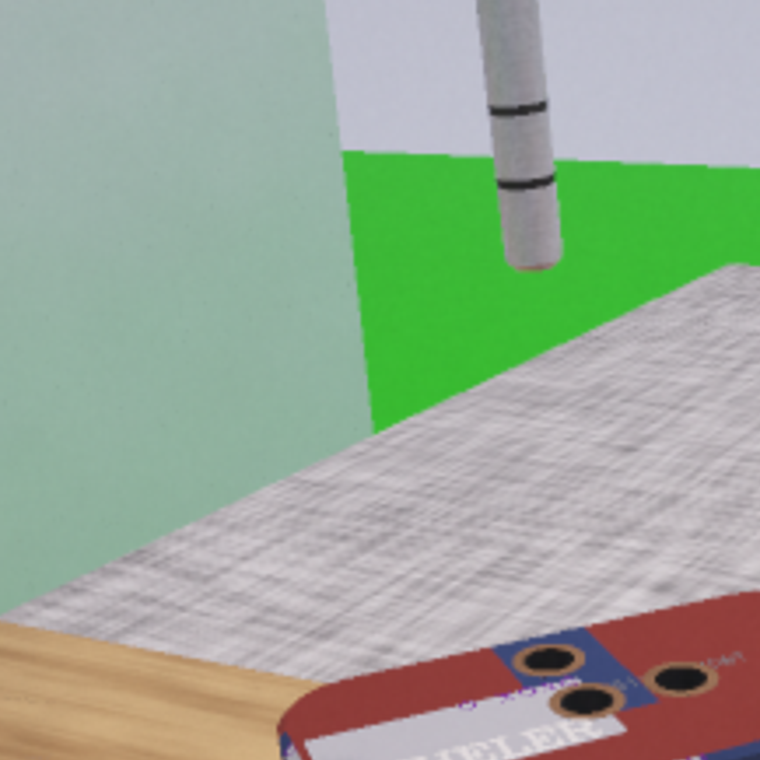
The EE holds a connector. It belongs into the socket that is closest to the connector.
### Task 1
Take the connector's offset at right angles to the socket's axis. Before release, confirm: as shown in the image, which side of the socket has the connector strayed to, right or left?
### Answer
Left
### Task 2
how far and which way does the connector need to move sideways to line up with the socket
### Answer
3.2 mm right
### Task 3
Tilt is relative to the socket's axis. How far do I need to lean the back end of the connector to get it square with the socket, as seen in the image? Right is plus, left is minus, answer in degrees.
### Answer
2°
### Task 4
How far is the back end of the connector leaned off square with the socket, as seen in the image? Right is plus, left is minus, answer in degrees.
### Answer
-2°
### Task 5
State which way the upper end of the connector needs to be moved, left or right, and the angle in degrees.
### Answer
Right, 2 degrees
